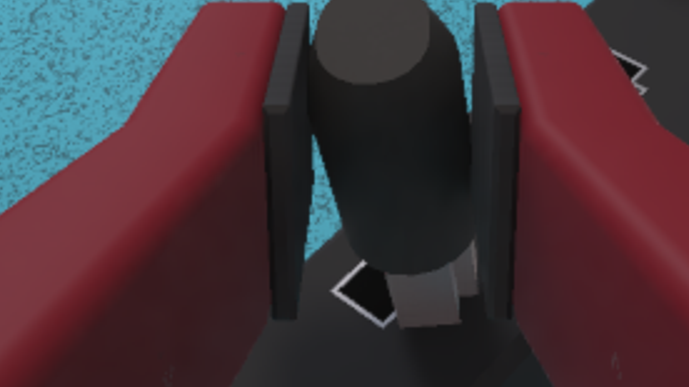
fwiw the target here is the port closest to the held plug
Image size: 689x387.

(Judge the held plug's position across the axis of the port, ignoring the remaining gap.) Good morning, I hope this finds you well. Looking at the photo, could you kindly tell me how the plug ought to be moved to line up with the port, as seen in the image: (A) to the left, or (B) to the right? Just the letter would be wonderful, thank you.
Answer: A

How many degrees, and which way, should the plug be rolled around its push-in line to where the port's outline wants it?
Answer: 42.1° clockwise.

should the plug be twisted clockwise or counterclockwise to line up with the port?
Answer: clockwise

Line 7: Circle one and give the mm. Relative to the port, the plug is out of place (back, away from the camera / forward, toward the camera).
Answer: Forward, toward the camera, 2.3 mm

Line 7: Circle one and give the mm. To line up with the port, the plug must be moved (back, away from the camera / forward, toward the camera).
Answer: Back, away from the camera, 2.3 mm

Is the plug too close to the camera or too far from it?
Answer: Too close

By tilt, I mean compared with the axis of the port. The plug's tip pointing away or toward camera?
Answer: away

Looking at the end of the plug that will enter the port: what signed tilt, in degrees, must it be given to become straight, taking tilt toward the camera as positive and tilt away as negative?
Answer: 6.4°

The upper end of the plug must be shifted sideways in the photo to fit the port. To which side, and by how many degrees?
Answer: Right, 3.6°

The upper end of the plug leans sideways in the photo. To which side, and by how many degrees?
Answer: Left, 3.6°

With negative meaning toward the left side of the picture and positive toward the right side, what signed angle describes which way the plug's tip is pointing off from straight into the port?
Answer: +3.6°
